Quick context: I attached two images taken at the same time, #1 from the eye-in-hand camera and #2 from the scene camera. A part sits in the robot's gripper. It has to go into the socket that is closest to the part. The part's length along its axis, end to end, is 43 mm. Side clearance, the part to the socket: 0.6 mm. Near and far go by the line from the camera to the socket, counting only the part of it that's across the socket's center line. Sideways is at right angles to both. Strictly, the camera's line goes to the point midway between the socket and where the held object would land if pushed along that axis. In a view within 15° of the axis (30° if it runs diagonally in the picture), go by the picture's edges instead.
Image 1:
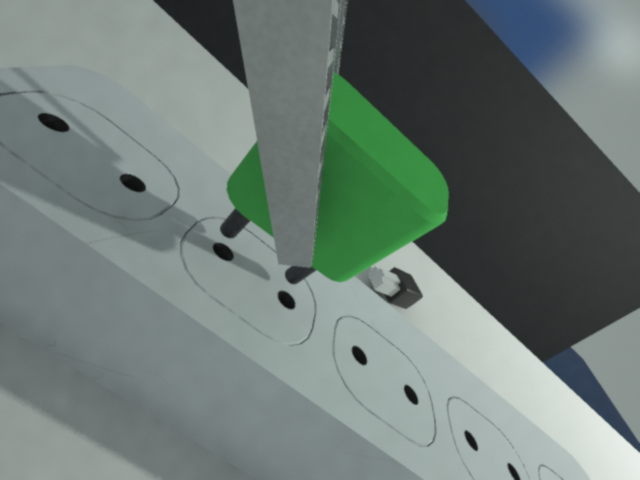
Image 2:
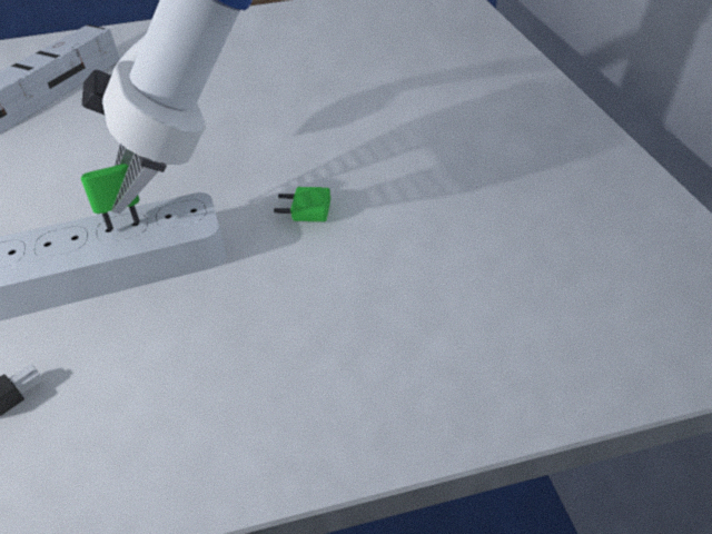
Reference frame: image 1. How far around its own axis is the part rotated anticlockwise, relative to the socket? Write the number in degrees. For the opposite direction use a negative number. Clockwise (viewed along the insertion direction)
3
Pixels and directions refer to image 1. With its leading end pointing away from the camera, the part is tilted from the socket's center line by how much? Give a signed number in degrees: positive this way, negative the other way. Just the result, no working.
18
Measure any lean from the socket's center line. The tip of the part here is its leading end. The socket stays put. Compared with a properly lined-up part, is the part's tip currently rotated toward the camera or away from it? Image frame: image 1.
The tip is rotated 18° away from the camera.
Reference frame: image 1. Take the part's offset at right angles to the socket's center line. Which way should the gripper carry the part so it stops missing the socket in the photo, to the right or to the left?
It should carry it to the right.
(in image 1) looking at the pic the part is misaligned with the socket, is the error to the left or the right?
to the left
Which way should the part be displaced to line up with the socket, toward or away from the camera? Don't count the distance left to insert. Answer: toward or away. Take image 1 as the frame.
toward
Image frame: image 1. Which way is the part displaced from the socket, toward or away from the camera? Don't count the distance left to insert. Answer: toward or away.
away
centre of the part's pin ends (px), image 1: (260, 254)
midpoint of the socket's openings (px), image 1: (255, 276)
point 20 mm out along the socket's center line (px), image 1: (309, 220)
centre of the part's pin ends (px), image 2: (124, 226)
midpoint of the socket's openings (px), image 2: (122, 227)
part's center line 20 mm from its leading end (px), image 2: (115, 200)
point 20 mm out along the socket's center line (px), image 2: (113, 206)
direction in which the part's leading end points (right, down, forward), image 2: [0.15, 0.88, 0.45]
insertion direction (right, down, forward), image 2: [0.04, 0.71, 0.70]
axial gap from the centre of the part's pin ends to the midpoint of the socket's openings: 3.2 mm
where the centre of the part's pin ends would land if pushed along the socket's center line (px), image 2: (125, 229)
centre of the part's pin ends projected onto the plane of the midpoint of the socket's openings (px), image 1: (252, 263)
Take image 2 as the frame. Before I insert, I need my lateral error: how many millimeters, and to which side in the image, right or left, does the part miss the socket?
1.5 mm, right
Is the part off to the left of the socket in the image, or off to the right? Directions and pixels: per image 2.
It's off to the right.
